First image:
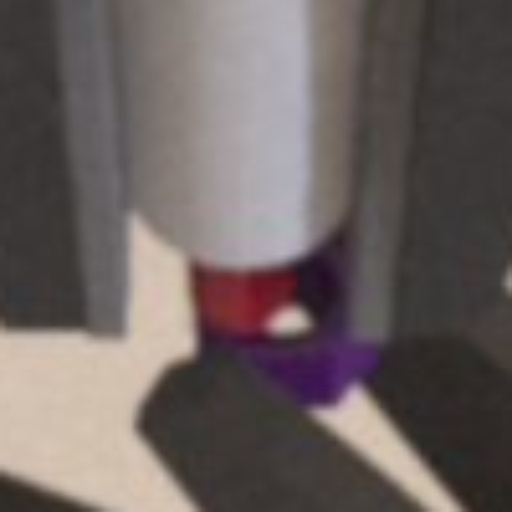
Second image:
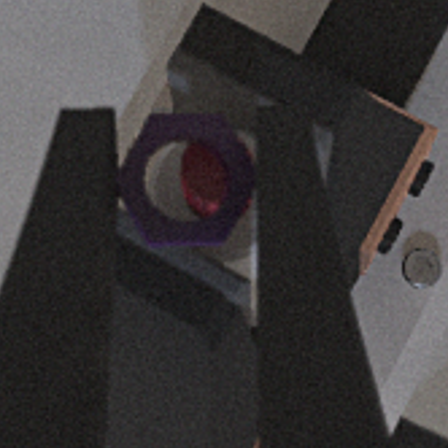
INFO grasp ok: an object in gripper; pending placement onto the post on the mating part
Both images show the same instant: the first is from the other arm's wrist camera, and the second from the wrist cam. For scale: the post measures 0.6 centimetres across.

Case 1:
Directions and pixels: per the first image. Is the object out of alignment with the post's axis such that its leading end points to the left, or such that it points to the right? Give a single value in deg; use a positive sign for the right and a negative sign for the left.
-3
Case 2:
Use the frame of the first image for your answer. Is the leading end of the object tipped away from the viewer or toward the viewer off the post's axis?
away
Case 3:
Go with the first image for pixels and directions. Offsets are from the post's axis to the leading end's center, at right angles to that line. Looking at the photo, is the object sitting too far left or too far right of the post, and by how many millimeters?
Too far right, 2.7 mm
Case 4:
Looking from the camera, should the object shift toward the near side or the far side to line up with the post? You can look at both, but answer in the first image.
Near side
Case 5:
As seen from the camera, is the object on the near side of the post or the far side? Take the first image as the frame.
far
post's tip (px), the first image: (239, 292)
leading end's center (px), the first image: (286, 288)
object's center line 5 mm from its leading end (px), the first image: (288, 348)
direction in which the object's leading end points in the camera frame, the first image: [-0.02, -0.55, -0.83]
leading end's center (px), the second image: (183, 183)
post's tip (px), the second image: (216, 166)
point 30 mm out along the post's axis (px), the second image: (207, 71)
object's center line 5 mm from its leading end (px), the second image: (187, 178)
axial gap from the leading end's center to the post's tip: 0.0016 m
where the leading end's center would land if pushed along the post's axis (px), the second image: (184, 187)
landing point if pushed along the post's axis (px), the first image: (286, 271)
